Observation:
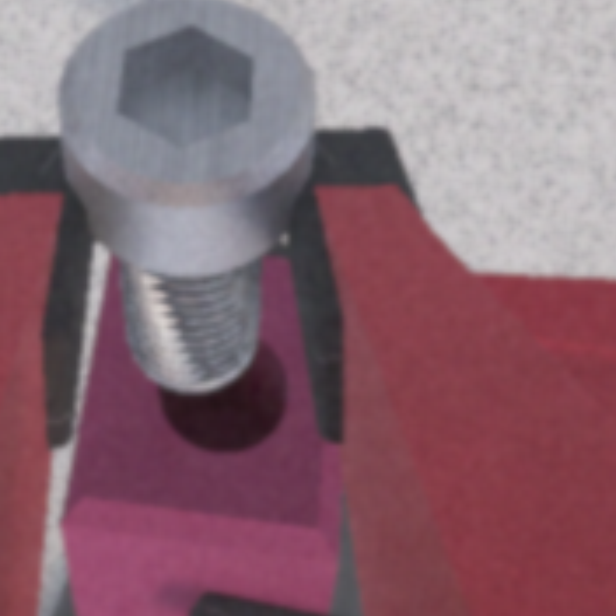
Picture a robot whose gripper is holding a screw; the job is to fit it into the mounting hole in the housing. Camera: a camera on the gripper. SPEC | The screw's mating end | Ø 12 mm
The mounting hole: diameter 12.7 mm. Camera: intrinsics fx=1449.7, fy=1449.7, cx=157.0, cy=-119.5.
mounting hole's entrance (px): (223, 388)
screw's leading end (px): (192, 330)
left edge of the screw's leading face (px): (128, 329)
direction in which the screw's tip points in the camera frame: [0.03, 0.69, 0.72]
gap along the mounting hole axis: 13.3 mm
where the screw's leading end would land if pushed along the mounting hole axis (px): (193, 394)
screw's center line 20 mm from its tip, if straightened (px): (191, 214)

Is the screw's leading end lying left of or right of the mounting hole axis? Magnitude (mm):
2.9 mm left

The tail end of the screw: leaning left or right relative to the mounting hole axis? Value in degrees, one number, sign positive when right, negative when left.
0

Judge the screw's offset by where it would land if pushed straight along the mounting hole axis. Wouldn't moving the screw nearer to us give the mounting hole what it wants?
No
